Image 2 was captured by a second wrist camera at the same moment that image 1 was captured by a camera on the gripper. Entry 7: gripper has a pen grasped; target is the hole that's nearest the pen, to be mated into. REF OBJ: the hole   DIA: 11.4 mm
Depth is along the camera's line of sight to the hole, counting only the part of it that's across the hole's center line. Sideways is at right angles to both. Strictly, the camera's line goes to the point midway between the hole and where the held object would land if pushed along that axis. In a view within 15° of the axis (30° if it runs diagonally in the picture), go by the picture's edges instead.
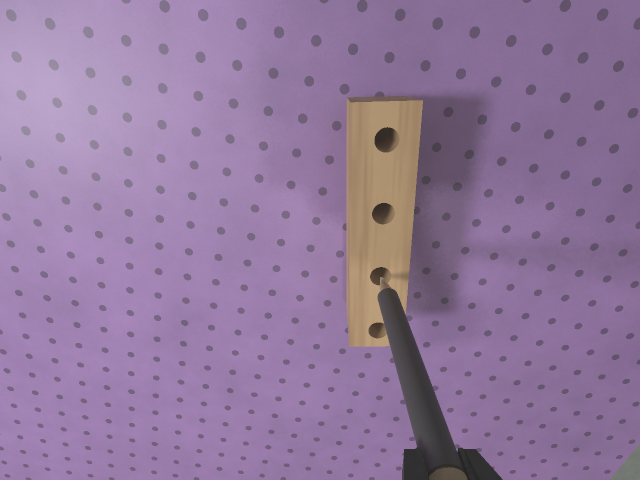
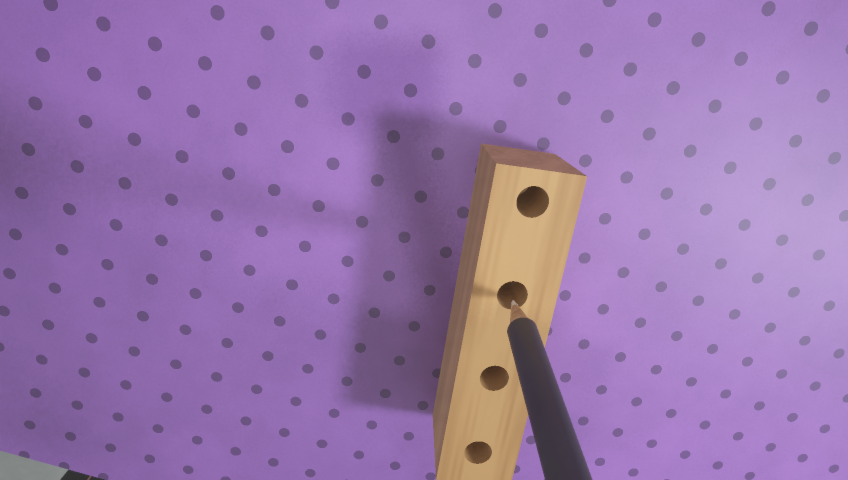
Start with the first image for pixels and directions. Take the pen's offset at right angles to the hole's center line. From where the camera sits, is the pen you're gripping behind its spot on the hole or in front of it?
In front

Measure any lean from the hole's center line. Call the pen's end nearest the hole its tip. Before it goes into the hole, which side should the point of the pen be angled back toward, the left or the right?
It should be angled back toward the right.

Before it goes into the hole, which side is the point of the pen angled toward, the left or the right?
It's angled toward the left.

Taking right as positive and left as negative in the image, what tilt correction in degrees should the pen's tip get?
2°

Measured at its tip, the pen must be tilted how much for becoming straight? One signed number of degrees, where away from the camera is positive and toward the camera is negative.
-2°

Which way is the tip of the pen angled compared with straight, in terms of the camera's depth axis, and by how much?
Away from the camera, 2°

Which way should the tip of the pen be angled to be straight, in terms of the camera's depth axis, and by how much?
Toward the camera, 2°
